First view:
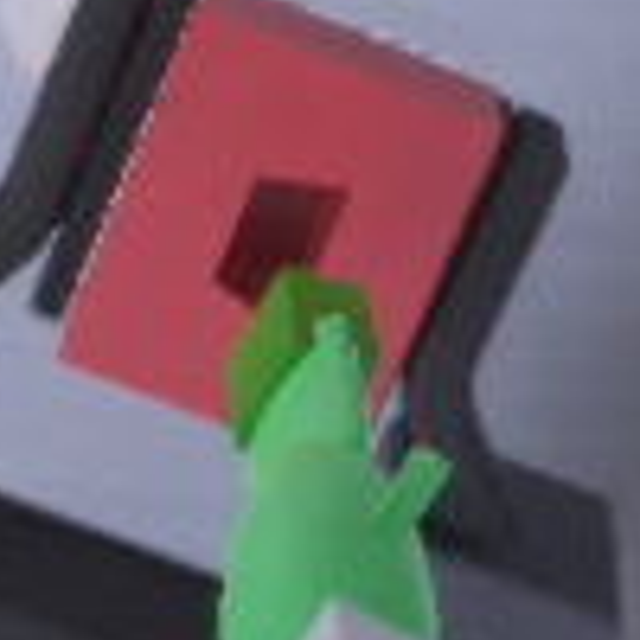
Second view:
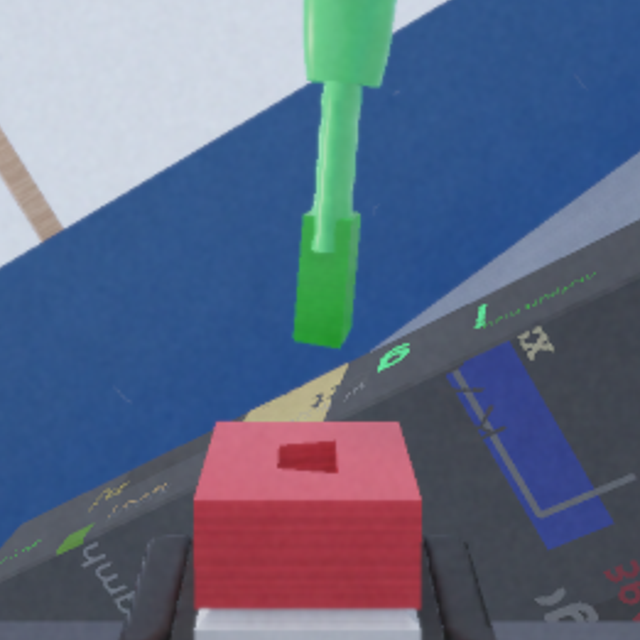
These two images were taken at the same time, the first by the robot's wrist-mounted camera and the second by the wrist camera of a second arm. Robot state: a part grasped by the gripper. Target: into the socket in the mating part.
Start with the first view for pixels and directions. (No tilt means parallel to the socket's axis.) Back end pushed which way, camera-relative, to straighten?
Toward the camera.

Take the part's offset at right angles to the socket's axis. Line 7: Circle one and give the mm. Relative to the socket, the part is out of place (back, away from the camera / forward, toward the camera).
Back, away from the camera, 0.8 mm

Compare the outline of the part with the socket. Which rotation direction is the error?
Clockwise

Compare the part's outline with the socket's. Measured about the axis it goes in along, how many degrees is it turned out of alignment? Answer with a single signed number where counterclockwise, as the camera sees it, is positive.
-8.3 degrees

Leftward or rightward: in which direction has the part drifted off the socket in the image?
Rightward

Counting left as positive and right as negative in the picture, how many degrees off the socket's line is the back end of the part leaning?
-4.4°

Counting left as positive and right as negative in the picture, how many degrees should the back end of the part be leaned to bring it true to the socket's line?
4.4°
